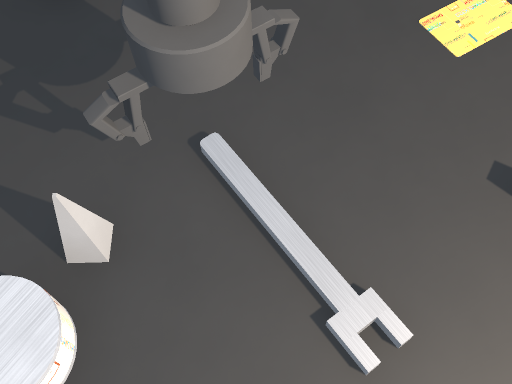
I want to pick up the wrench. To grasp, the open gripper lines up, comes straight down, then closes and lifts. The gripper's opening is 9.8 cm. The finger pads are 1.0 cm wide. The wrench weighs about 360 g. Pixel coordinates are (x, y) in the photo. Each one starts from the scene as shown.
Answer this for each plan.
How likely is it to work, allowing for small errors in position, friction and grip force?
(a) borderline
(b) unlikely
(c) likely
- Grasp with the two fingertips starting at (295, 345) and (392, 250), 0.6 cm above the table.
a
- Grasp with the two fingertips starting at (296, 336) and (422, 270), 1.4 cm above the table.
b
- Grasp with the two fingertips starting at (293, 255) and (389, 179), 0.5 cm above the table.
b
